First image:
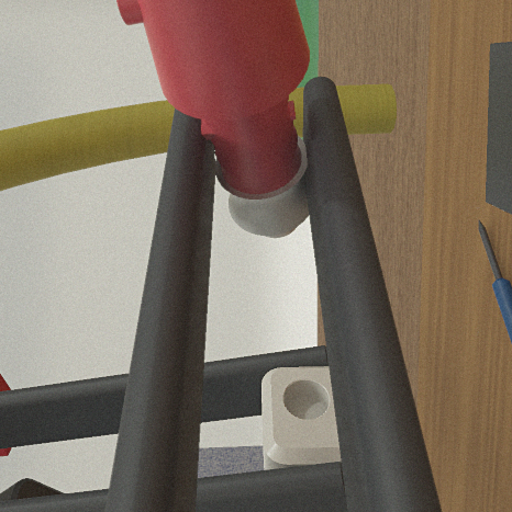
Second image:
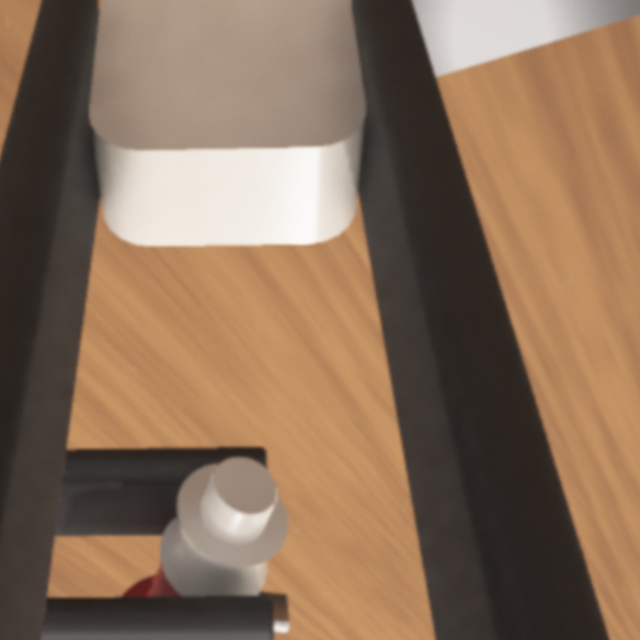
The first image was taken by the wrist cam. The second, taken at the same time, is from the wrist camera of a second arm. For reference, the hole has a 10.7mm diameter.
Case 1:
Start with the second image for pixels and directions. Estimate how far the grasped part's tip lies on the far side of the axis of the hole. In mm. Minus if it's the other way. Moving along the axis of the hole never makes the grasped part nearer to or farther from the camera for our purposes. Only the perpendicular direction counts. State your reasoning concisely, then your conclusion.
The second image: leading end at [245, 485], hole at [246, 179]
The first image: leading end at [277, 218], hole at [306, 398]
Let g be the gap along the axis, d the offset away from the second image's camera, and s the offset to the right in the second image
s ≈ -0.3 mm
In the second image it looks 41.5 mm out along the axis: 0.66 g - 0.75 d = 41.5
In the first image it looks -6.1 mm across the axis (right is positive): 0.99 d - 0.12 s = -6.1
Solving: g = 55.8 mm, d = -6.2 mm
Answer: -6.2
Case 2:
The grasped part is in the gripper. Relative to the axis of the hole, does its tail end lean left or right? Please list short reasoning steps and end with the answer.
Leading end at [245, 485]
20 mm back along its center line: [209, 567]
If it were straight, that would be at [245, 549]
The difference has a component of 36.3 px left
At about 6.78 px/mm, that's 36.3 / 6.78 = 5.4 mm
Its tail end leans asin(5.4 / 20) = 16° that way, so its leading end points right
Answer: Left
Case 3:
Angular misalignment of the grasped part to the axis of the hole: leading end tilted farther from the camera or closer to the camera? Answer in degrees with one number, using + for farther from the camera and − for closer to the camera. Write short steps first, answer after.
Leading end at [245, 485]
20 mm back along its center line: [209, 567]
If it were straight, that would be at [245, 549]
The difference has a component of 21.8 px closer to the camera
At about 6.78 px/mm, that's 21.8 / 6.78 = 3.2 mm
Its tail end leans asin(3.2 / 20) = 9° that way, so its leading end points farther from the camera
Answer: 9
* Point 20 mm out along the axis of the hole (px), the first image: [307, 342]
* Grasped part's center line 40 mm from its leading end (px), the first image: [233, 63]
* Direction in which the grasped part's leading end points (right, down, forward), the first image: [0.21, 0.64, 0.74]
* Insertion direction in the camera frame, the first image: [0.05, 0.83, 0.55]
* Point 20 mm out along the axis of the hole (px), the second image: [247, 291]
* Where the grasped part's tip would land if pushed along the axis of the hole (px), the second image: [244, 224]
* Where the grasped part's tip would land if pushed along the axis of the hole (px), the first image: [280, 400]
